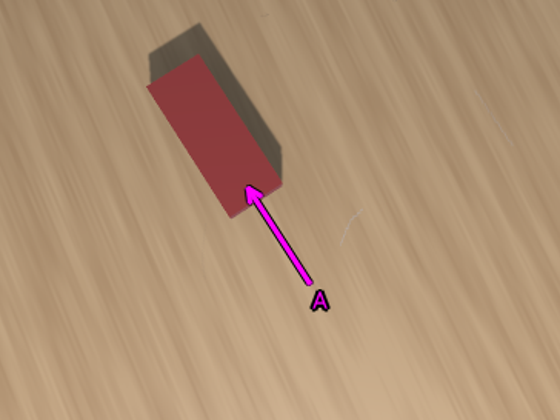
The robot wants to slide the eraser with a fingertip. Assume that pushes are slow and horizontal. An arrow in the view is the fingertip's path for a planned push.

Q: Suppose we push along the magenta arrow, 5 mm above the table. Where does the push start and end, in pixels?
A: From (309, 283) to (248, 188)

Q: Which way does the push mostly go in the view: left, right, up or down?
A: up

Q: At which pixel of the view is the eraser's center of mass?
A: (215, 137)

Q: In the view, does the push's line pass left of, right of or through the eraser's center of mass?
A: Through it

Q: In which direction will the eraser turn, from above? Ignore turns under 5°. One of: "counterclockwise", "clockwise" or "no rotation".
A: no rotation
